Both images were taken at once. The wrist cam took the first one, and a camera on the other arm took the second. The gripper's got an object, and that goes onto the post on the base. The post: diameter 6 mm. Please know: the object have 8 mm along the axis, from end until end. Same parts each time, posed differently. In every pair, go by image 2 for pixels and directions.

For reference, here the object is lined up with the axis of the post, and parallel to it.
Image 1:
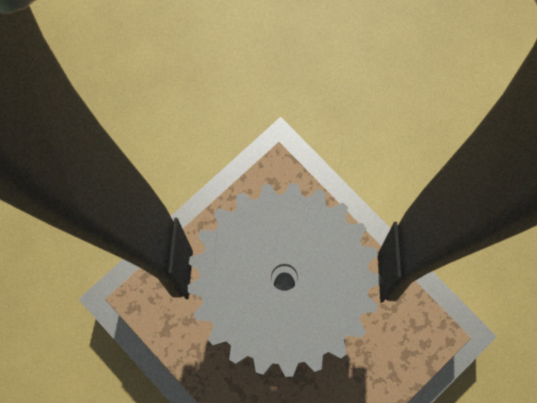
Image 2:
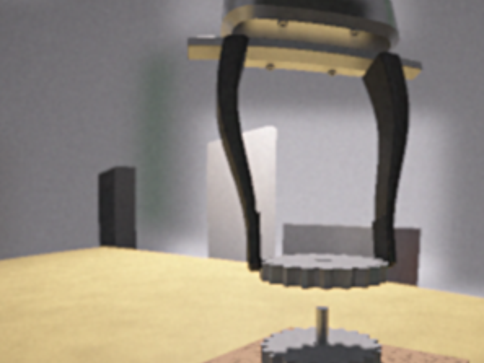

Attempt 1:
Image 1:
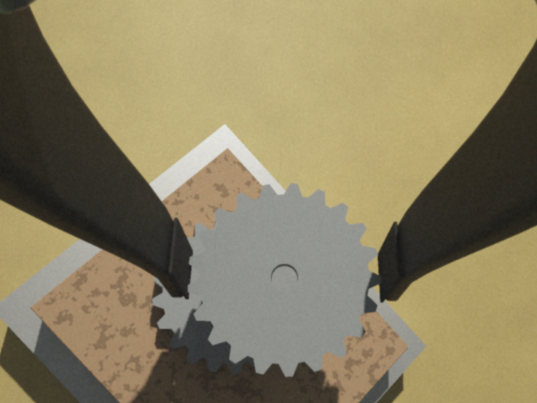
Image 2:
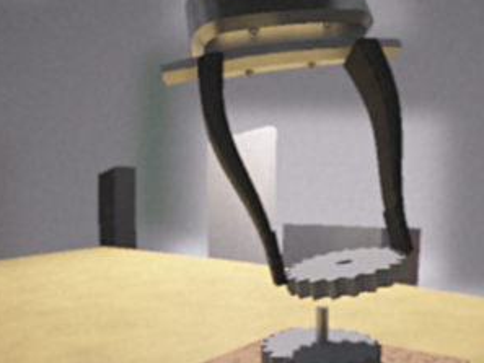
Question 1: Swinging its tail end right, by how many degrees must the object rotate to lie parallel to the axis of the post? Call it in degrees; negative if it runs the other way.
11
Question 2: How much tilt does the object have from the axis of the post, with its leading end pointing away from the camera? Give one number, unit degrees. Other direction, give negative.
6
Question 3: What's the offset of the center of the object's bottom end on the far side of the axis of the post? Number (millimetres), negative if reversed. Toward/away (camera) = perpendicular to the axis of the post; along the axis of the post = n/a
5.8
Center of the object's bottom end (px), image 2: (347, 279)
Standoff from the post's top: 11.6 mm

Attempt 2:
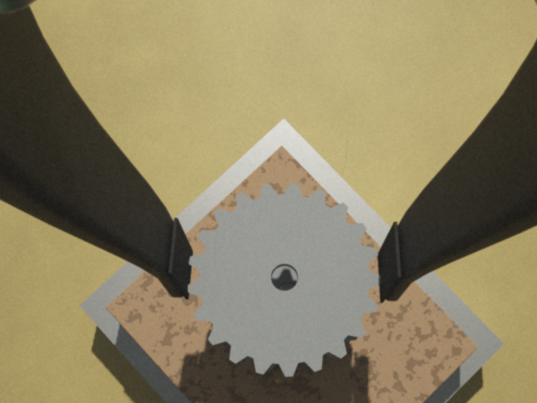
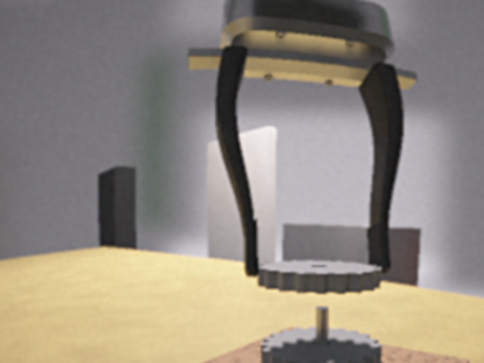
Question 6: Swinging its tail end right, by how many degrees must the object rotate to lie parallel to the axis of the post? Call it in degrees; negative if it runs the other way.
0
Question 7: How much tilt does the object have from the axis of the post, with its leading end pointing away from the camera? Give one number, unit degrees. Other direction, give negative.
-1
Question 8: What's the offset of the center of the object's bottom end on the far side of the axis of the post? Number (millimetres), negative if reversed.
3.4
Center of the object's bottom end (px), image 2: (318, 283)
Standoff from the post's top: 9.6 mm
